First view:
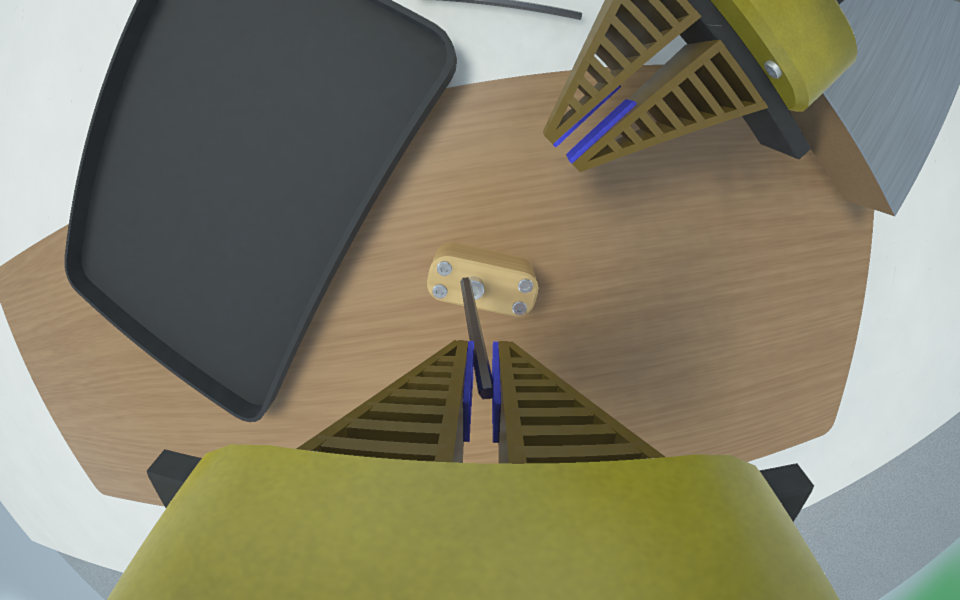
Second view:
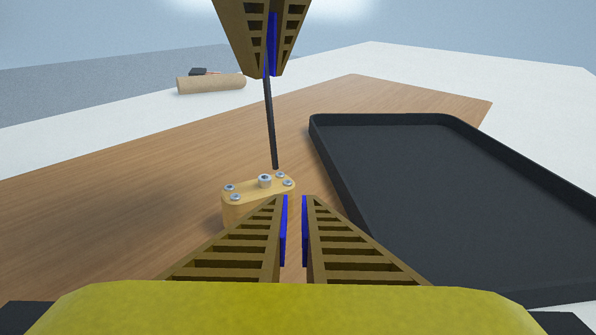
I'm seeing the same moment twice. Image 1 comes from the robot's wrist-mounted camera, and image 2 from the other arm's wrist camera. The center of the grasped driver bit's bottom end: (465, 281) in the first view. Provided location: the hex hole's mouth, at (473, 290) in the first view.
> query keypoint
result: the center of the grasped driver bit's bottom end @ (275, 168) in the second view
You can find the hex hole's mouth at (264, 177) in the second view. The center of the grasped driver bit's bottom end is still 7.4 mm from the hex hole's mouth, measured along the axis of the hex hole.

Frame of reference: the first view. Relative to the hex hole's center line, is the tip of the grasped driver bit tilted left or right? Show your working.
Tip at (465, 281)
50 mm back along its center line: (480, 357)
If it were straight, that would be at (454, 353)
The difference has a component of 25.8 px right
At about 4.36 px/mm, that's 25.8 / 4.36 = 5.9 mm
Its rear end leans asin(5.9 / 50) = 7° that way, so its tip points left
Answer: left
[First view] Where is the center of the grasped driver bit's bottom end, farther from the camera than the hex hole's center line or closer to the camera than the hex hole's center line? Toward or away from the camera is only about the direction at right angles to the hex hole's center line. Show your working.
The first view: tip at (465, 281), hex hole at (473, 290)
The second view: tip at (275, 168), hex hole at (264, 177)
Let g be the gap along the axis, d the offset away from the first view's camera, and s the offset to the right in the first view
s ≈ -3.2 mm
In the first view it looks -2.9 mm out along the axis: 0.35 g + 0.94 d + 0.03 s = -2.9
In the second view it looks 4.4 mm out along the axis: 0.84 g + 0.47 d - 0.27 s = 4.4
Solving: g = 7.4 mm, d = -5.7 mm
Answer: closer
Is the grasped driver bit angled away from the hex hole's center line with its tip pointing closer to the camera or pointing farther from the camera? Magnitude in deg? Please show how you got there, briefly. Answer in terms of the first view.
Tip at (465, 281)
50 mm back along its center line: (480, 357)
If it were straight, that would be at (454, 353)
The difference has a component of 1.6 px farther from the camera
At about 3.79 px/mm, that's 1.6 / 3.79 = 0.4 mm
Its rear end leans asin(0.4 / 50) = 0° that way
Answer: 0°
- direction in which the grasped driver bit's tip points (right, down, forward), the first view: [-0.11, -0.38, 0.92]
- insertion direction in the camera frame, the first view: [0.00, -0.36, 0.93]
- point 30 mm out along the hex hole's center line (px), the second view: (264, 125)
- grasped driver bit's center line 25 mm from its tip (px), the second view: (271, 125)
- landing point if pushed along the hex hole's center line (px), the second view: (275, 180)
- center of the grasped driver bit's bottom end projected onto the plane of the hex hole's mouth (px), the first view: (466, 274)
